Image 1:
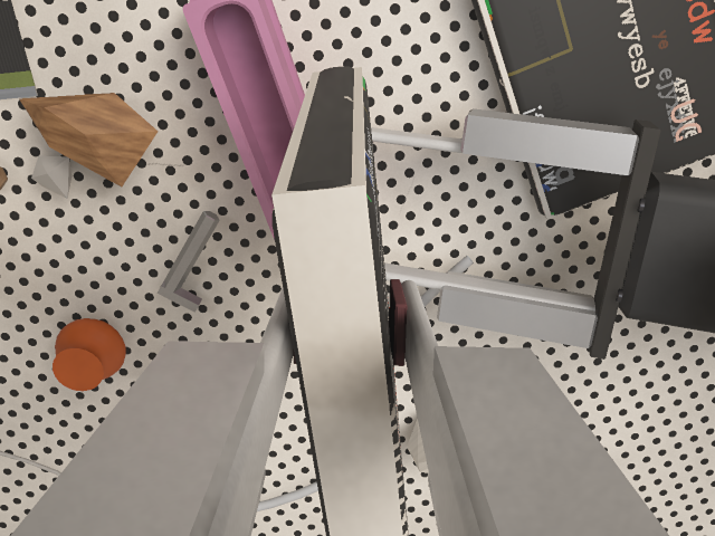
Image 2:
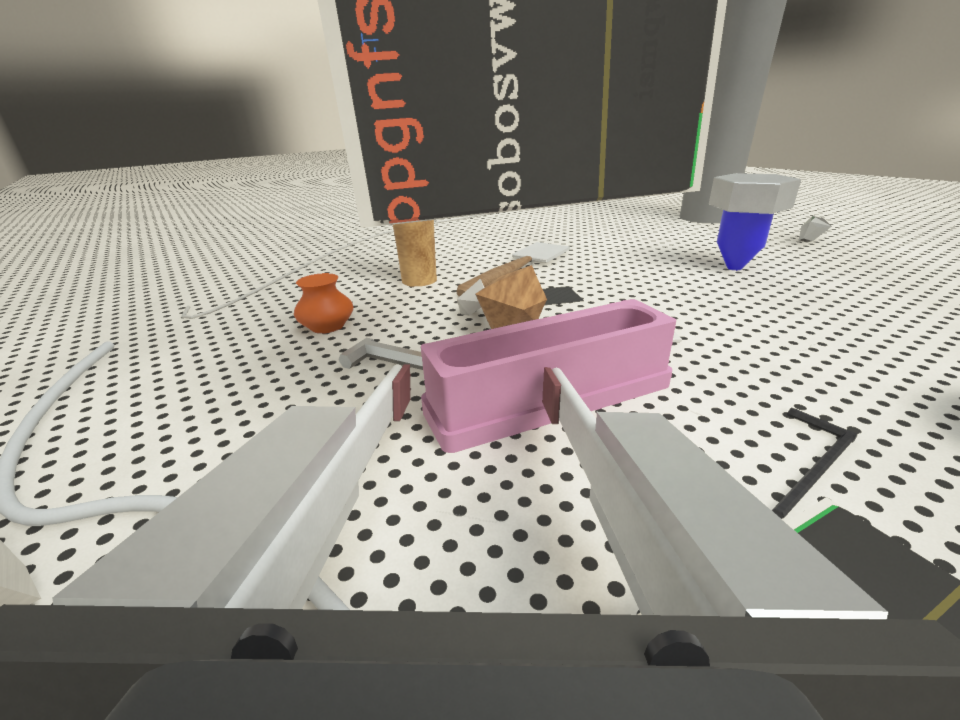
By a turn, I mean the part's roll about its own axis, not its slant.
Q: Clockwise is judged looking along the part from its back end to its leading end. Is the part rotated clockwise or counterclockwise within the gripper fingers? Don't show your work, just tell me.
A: Counterclockwise

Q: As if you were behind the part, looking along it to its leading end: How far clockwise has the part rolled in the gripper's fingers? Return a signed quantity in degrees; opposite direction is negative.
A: -7

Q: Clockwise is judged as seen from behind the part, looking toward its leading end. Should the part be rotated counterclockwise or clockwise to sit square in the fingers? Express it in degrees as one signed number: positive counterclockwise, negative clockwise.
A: -7

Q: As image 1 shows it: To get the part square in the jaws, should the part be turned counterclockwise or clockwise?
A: Clockwise

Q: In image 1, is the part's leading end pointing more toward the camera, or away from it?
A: Away
